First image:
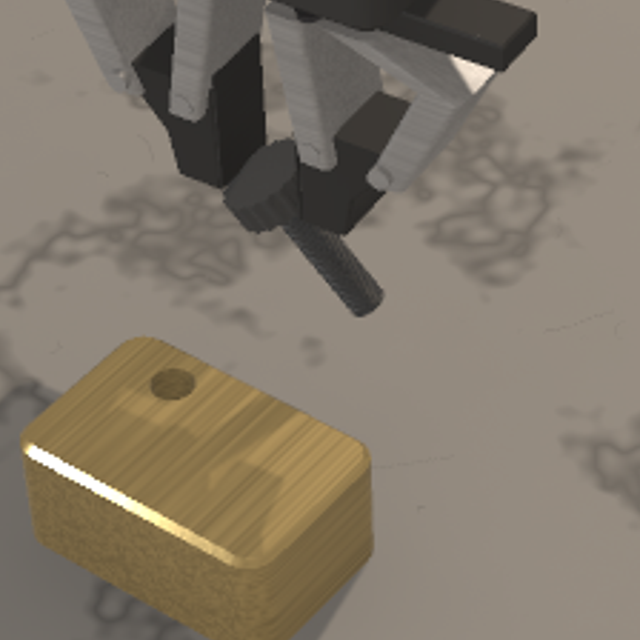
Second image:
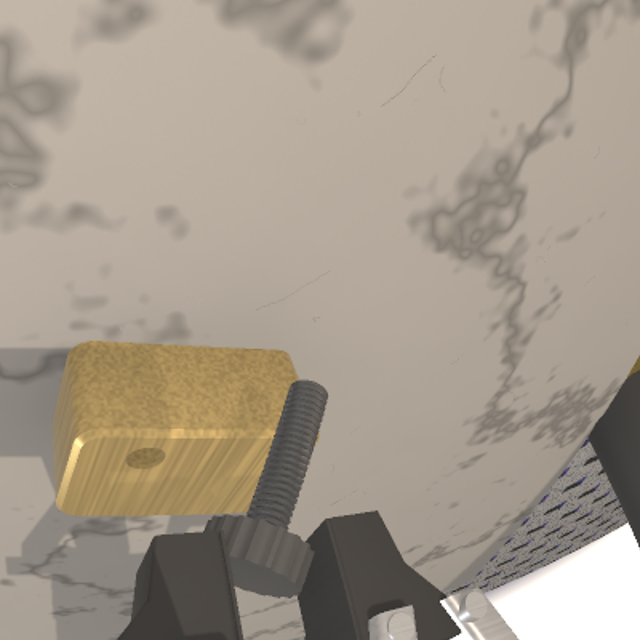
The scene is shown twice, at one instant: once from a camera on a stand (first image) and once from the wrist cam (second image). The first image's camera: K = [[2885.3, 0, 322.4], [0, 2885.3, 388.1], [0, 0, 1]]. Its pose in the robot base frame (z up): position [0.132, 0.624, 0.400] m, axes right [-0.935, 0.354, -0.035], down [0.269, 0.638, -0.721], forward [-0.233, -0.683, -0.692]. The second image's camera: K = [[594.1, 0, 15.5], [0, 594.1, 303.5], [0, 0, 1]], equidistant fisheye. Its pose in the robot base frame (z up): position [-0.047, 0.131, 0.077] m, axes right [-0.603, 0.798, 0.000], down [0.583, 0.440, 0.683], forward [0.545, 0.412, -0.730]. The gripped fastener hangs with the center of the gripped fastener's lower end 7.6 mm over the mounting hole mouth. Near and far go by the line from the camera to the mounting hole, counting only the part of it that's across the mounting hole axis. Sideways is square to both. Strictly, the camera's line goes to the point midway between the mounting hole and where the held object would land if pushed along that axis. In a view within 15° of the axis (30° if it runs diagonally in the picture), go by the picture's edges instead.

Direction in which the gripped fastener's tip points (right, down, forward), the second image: [0.48, -0.73, 0.48]
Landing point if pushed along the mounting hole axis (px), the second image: (297, 361)
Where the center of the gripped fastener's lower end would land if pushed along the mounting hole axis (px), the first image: (369, 331)
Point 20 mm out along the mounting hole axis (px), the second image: (157, 538)
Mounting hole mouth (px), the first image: (172, 384)

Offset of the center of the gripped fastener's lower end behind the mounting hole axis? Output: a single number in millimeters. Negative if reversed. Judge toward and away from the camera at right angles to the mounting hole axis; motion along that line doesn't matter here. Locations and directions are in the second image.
-20
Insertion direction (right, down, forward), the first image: [0.03, 0.72, 0.69]

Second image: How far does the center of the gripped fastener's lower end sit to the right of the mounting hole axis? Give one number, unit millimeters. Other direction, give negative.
36

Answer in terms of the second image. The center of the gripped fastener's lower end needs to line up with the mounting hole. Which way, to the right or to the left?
Left
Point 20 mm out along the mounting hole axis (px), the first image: (165, 309)
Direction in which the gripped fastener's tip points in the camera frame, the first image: [0.55, 0.65, 0.52]
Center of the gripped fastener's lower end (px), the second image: (309, 391)
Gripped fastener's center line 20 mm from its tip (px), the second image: (280, 484)
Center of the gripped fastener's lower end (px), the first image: (368, 303)
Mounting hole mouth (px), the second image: (145, 458)

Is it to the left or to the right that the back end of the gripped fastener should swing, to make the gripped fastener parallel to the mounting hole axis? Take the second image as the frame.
Right

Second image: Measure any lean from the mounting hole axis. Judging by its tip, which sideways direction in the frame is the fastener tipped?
Right

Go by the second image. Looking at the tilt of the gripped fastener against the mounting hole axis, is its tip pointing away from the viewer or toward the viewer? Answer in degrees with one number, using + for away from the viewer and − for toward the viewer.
-0.1

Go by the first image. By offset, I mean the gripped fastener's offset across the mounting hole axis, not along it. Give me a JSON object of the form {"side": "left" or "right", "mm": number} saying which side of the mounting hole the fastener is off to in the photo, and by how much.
{"side": "right", "mm": 40}

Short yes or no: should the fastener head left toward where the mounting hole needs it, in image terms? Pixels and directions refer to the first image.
Yes
